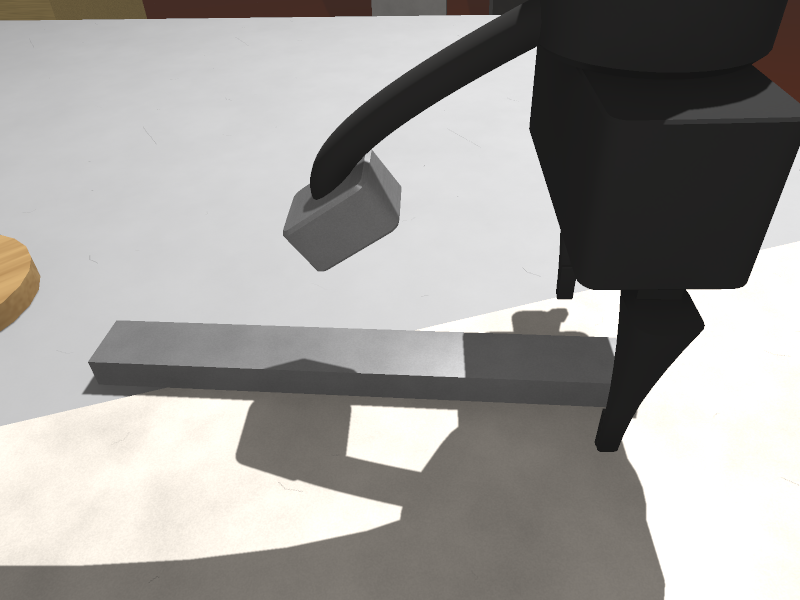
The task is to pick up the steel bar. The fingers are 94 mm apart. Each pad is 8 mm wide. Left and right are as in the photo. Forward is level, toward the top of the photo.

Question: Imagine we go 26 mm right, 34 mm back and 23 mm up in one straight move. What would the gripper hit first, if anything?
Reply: Nothing
